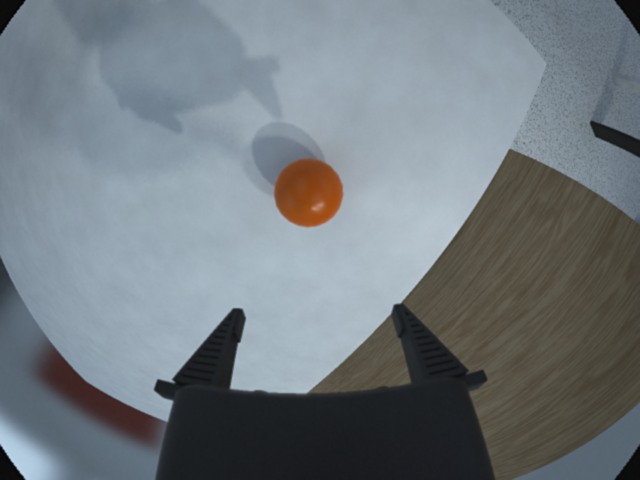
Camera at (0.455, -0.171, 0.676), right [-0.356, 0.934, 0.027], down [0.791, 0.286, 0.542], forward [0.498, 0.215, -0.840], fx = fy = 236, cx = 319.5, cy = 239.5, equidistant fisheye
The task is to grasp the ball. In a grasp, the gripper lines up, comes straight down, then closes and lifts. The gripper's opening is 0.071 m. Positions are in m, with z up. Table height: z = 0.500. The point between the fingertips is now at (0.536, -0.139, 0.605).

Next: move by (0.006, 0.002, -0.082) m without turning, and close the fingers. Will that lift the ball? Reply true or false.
false

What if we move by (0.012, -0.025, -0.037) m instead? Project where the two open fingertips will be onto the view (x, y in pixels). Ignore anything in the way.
(216, 267) and (329, 266)

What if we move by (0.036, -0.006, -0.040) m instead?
(240, 296) and (342, 295)

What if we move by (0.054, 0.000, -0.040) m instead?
(245, 313) and (339, 313)

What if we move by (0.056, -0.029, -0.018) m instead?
(200, 327) and (300, 332)

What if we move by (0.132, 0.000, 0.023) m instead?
(224, 416) and (305, 422)

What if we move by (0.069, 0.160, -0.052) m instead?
(403, 343) and (460, 333)

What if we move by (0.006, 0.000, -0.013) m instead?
(247, 300) and (380, 297)

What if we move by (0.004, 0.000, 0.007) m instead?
(240, 329) and (390, 325)
